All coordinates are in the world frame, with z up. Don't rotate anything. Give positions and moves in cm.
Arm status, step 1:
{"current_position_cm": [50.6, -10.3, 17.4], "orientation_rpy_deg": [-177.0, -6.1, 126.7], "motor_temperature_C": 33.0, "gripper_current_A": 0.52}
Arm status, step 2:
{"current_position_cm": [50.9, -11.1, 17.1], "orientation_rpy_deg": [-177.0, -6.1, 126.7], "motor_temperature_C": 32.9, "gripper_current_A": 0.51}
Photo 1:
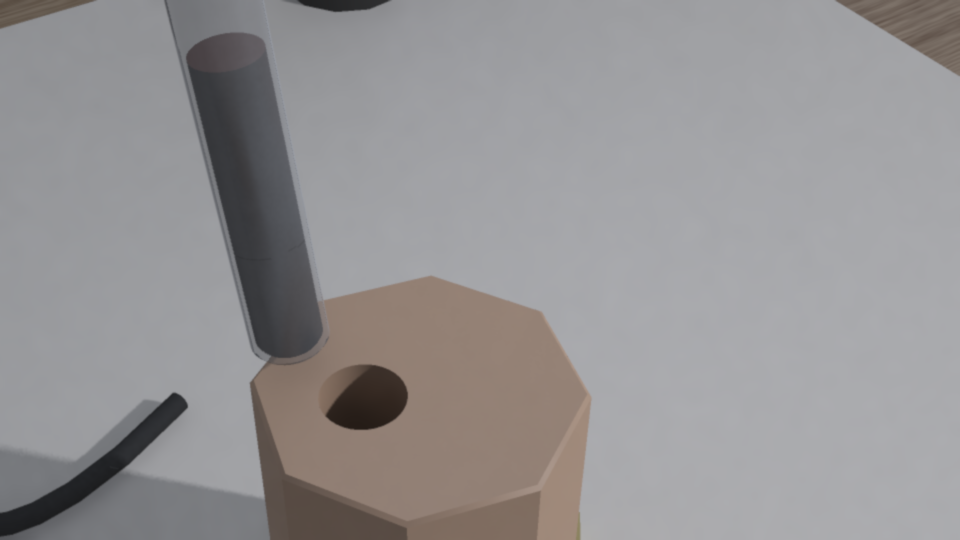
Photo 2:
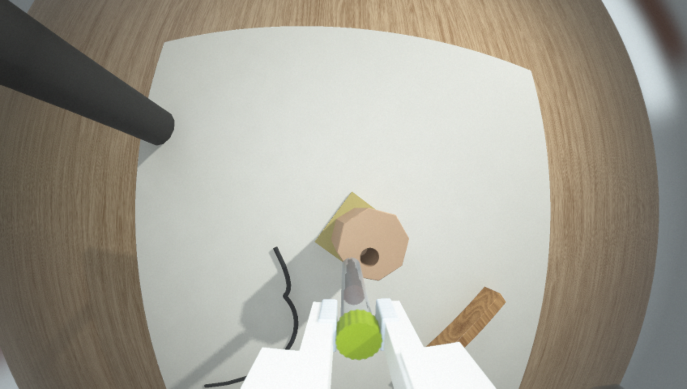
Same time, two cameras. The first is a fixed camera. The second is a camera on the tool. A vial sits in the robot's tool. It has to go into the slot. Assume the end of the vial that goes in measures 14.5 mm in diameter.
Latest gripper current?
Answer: 0.51 A
